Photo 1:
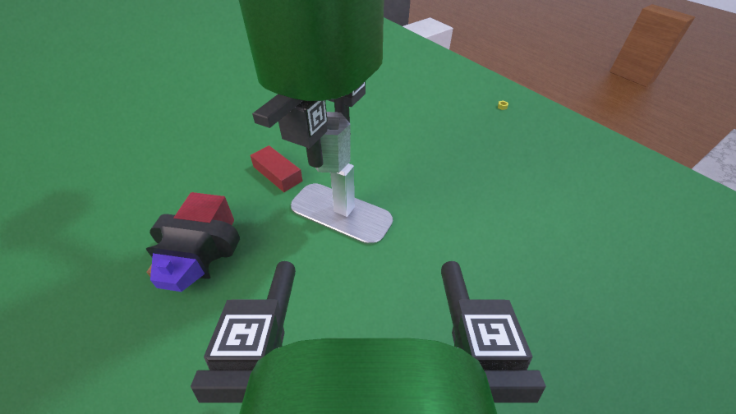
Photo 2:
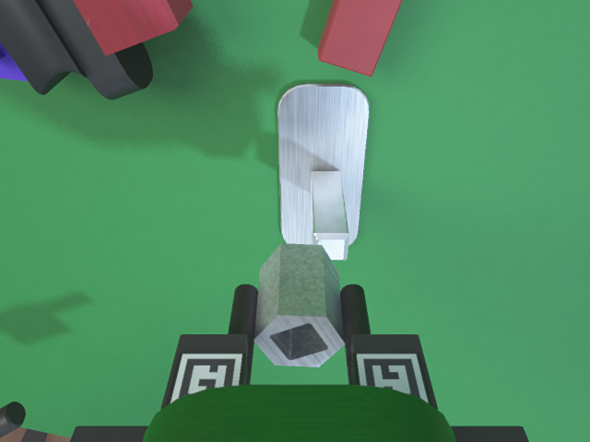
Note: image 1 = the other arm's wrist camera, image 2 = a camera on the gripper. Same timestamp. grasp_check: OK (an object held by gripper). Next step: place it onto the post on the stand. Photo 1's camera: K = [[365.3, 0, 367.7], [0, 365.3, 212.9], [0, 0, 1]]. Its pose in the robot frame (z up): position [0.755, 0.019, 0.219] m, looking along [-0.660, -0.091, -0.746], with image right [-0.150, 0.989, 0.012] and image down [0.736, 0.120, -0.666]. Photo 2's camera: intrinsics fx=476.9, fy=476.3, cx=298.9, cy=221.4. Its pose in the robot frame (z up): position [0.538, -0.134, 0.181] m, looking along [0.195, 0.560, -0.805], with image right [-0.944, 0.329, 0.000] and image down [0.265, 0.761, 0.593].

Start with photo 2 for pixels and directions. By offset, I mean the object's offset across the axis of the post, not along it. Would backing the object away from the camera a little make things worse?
No
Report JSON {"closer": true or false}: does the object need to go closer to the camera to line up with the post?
{"closer": false}
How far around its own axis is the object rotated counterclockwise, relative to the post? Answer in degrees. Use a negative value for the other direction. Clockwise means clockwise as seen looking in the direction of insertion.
+26
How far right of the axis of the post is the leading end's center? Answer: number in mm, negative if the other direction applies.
-11.2
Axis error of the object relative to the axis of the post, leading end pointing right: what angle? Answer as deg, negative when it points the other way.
0
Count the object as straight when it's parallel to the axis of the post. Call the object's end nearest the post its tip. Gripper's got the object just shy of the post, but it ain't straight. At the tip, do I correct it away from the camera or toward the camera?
Away
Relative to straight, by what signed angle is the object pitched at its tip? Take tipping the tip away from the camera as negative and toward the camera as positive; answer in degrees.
+2°
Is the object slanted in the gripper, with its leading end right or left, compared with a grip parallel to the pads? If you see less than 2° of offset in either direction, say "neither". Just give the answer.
neither
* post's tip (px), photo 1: (341, 166)
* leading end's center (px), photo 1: (330, 161)
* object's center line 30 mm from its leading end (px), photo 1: (328, 123)
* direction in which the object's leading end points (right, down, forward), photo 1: [-0.04, 0.65, 0.75]
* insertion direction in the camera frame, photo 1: [-0.01, 0.67, 0.75]
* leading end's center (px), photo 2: (299, 269)
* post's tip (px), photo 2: (330, 249)
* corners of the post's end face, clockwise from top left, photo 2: (316, 238), (346, 238), (344, 260), (315, 260)
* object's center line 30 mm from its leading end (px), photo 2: (299, 342)
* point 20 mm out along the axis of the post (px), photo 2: (334, 289)
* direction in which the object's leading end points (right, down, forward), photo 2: [0.00, -0.62, 0.79]
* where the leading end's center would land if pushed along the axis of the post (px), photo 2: (299, 246)
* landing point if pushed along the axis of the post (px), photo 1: (331, 174)
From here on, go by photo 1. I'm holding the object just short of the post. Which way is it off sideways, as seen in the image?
Left.
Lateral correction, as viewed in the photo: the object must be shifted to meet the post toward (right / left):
Right
